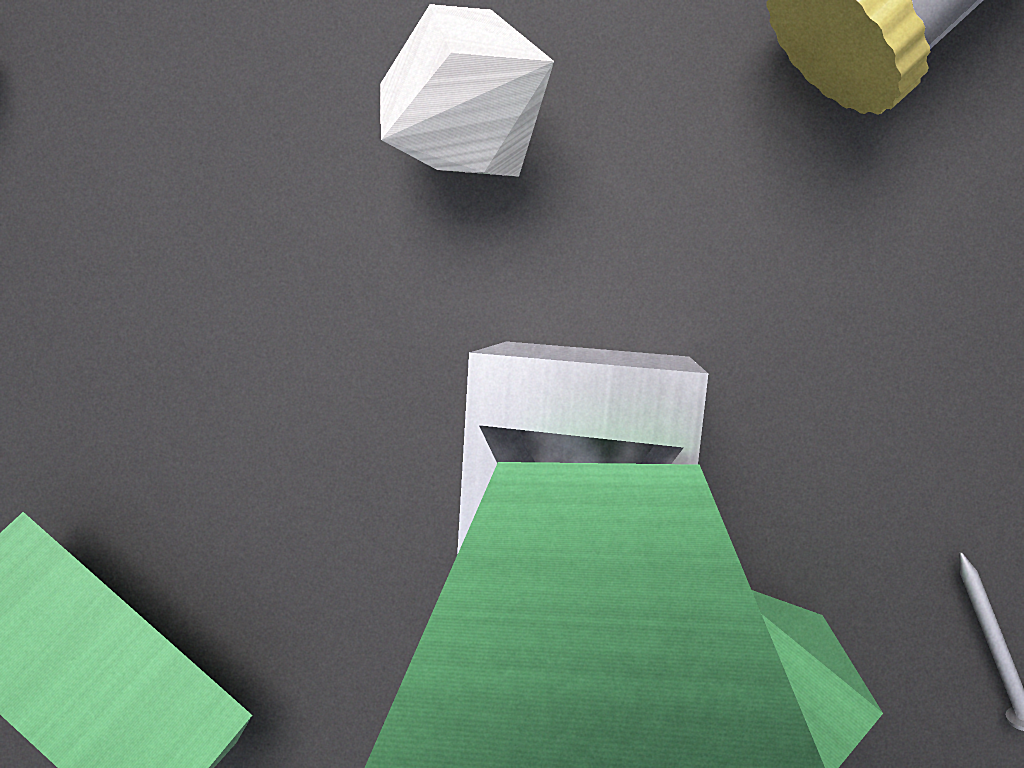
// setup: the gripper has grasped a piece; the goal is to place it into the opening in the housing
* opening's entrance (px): (573, 493)
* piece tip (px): (596, 515)
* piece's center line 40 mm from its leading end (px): (594, 676)
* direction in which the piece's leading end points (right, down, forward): [0.14, -0.25, 0.96]
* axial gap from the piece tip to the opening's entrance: 4 mm
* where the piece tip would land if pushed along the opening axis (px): (597, 508)
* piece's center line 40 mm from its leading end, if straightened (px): (577, 636)
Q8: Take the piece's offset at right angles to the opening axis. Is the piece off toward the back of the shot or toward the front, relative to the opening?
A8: Toward the back
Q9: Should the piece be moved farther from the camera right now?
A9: No
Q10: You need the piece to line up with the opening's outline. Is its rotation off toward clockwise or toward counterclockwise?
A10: It's off toward counterclockwise.
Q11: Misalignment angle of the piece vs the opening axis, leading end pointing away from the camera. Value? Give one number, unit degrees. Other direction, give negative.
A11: -6.4
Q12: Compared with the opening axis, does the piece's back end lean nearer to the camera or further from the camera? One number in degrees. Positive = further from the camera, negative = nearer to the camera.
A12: 6.4
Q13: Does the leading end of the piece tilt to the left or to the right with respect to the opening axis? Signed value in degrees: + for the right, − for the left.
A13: -4.2
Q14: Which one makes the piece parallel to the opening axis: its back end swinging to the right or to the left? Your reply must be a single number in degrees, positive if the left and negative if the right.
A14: 4.2
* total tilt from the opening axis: 7.6 degrees
